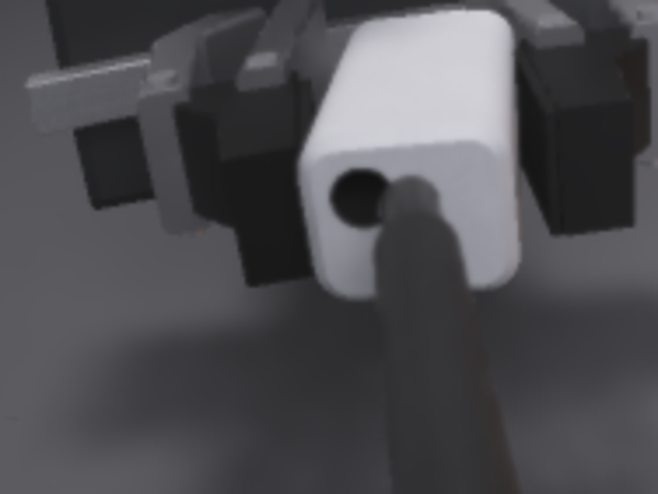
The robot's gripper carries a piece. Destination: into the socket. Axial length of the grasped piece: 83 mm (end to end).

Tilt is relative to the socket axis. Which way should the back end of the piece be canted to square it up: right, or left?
It should be canted left.

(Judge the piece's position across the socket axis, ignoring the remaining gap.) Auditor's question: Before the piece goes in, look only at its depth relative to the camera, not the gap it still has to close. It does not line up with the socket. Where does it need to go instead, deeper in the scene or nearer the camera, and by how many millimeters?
Deeper in the scene, 4 mm

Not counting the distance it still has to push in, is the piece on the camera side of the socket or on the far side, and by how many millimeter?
On the camera side, 4 mm.

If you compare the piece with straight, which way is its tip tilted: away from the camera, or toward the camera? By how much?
Away from the camera, 5.3 degrees

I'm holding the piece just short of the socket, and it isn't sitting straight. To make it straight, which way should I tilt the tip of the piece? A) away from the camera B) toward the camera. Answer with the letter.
B

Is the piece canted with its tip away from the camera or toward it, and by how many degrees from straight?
Tip away from the camera, 5.3°

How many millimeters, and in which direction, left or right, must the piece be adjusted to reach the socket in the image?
5 mm, left
